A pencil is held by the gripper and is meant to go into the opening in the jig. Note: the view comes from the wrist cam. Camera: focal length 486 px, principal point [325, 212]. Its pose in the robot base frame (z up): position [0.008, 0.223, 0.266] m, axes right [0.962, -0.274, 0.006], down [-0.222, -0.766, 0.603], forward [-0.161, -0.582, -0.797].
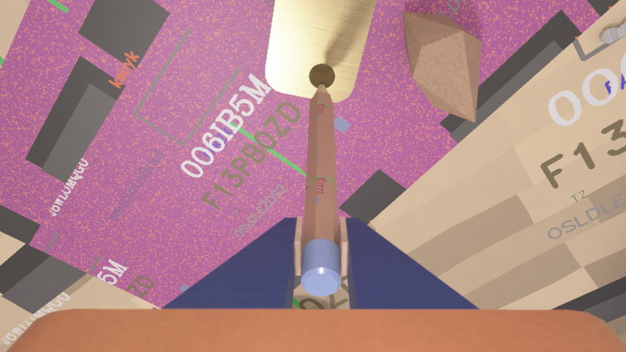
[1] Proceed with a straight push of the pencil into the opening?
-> Yes. It's lined up and straight, so guide it straight in.
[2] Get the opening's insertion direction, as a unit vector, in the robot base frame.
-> [0.00, 0.00, -1.00]
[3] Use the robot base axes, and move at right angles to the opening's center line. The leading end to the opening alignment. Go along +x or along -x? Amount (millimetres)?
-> +x, 0.2 mm
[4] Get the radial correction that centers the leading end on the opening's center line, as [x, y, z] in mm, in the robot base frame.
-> [0.2, 0.3, 0.0]
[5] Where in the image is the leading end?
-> [321, 83]
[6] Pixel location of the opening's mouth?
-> [321, 76]
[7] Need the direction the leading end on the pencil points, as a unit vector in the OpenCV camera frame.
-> [0.00, -0.61, 0.80]
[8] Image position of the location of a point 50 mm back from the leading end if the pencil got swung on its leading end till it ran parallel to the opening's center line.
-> [321, 133]
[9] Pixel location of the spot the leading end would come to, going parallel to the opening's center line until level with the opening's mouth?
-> [321, 77]
